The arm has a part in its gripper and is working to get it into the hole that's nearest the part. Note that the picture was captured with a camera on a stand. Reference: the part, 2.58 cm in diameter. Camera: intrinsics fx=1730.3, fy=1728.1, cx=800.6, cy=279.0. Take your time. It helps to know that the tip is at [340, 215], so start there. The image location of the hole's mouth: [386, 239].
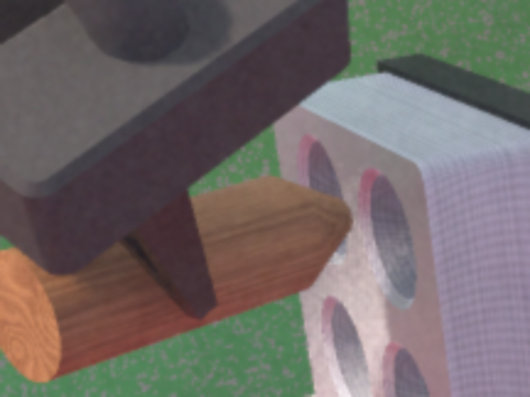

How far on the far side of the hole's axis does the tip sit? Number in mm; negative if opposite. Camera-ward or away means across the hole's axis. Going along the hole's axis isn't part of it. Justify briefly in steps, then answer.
Tip at [340, 215], hole at [386, 239]
Gap along the axis ≈ 9.7 mm
Pushed straight in, it lands at [382, 206]
Its miss has a component of 3.7 px closer to the camera
Scale that way ≈ 1.47 px/mm
Offset = 3.7 / 1.47 = 2.5 mm
Answer: -2.5
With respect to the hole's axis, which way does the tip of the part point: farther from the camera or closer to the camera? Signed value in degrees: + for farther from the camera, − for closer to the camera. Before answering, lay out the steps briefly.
If it were straight, the part would be seen about 73° from end-on
It's seen about 55° from end-on
Its rear end leans 73 - 55 = 18° closer to the camera, so its tip points farther from the camera
Answer: 18
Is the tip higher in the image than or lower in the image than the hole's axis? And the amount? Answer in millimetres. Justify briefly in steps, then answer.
Tip at [340, 215], hole at [386, 239]
Gap along the axis ≈ 9.7 mm
Pushed straight in, it lands at [382, 206]
Its miss has a component of 32.6 px up in the image
Scale that way ≈ 4.49 px/mm
Offset = 32.6 / 4.49 = 7.3 mm
Answer: 7.3 mm higher
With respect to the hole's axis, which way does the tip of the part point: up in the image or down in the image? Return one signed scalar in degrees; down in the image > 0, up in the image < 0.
-5
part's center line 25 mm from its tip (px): [244, 246]
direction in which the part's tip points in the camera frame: [0.60, -0.28, 0.75]
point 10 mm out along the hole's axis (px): [343, 248]
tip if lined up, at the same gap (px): [345, 248]
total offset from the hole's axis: 7.7 mm
